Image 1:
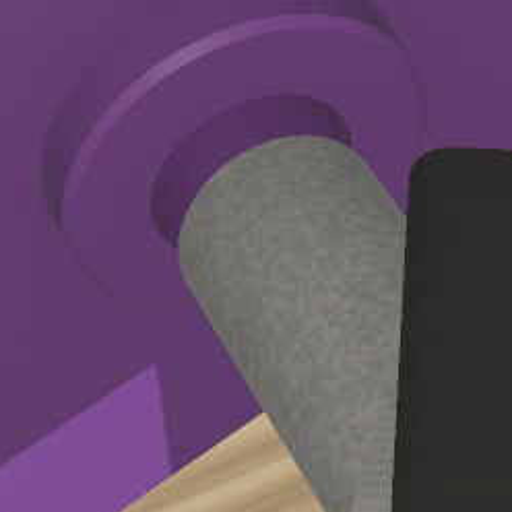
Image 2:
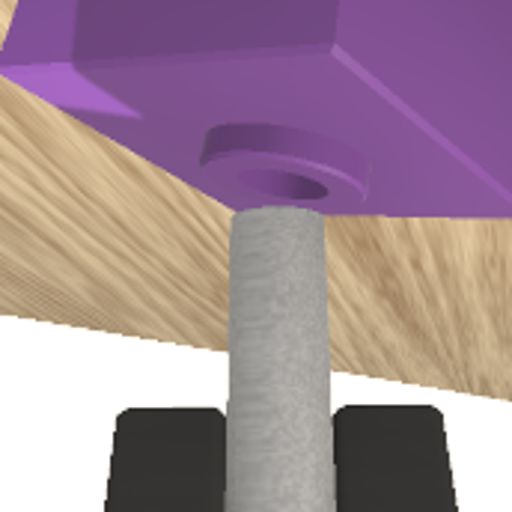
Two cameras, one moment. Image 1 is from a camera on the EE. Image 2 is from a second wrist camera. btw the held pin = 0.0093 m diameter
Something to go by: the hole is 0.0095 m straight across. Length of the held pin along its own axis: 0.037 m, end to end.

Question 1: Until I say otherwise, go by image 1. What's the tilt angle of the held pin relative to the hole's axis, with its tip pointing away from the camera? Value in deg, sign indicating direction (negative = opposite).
9
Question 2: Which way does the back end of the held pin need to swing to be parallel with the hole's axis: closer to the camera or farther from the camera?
farther
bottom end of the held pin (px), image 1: [279, 228]
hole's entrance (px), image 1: [252, 178]
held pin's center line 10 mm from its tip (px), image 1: [376, 372]
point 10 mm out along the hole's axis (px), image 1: [345, 344]
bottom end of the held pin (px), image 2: [277, 219]
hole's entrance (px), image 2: [282, 184]
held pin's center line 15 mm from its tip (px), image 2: [279, 414]
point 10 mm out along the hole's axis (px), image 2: [265, 302]
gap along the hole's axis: 3.1 mm
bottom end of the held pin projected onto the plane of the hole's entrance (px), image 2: [281, 184]
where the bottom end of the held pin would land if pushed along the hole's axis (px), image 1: [251, 178]
